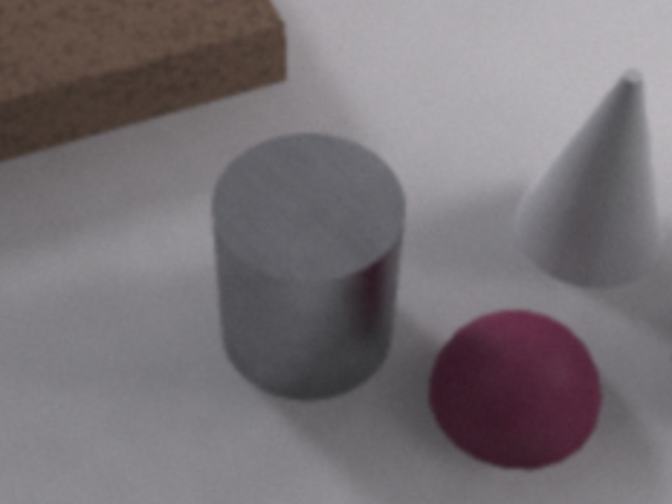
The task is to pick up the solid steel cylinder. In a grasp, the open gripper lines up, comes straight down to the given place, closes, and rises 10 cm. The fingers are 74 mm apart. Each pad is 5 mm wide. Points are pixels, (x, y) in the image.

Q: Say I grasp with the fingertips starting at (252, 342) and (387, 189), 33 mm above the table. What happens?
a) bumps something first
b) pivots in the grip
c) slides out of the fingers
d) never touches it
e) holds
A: e
